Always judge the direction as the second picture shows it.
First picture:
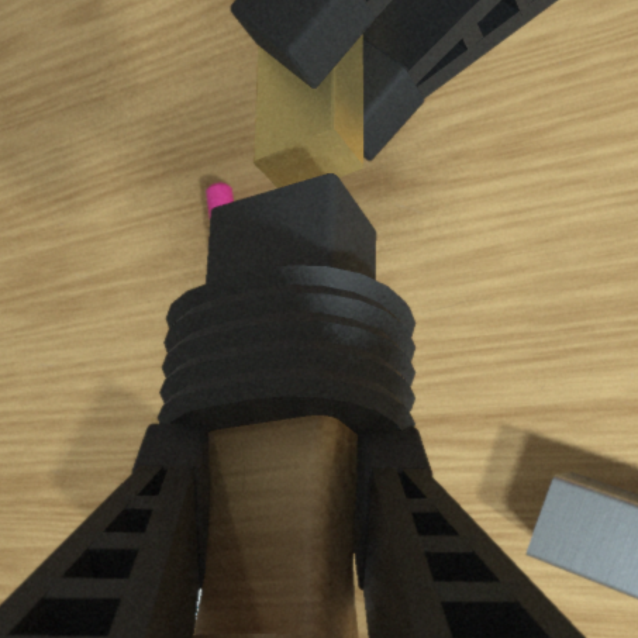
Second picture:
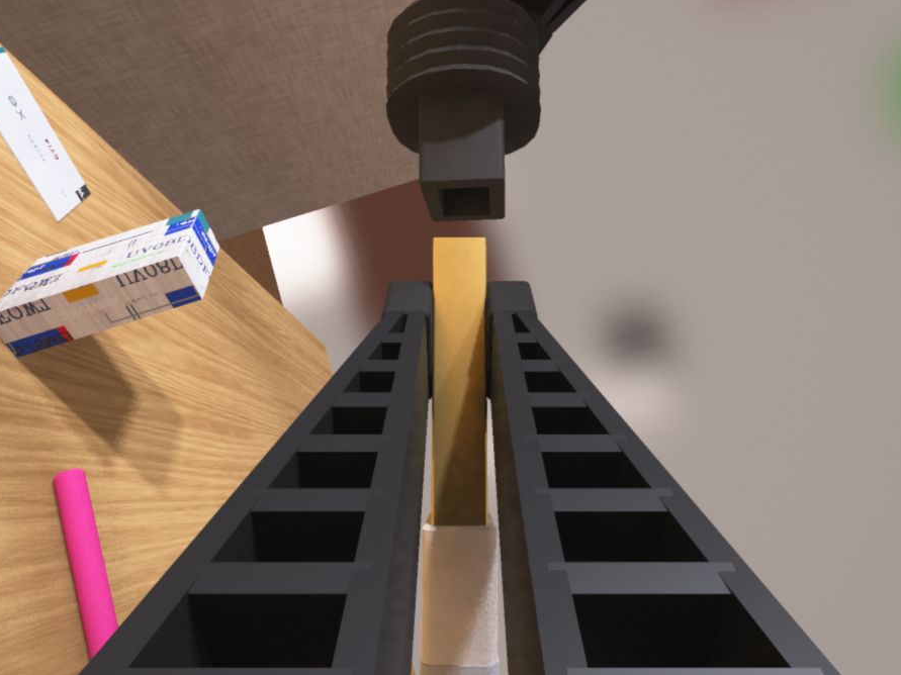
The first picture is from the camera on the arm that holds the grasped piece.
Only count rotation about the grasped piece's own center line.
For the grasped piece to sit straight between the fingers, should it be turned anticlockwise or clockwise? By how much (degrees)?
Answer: Anticlockwise, 28°
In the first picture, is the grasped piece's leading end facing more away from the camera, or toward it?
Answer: Away
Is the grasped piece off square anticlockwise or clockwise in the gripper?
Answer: Clockwise
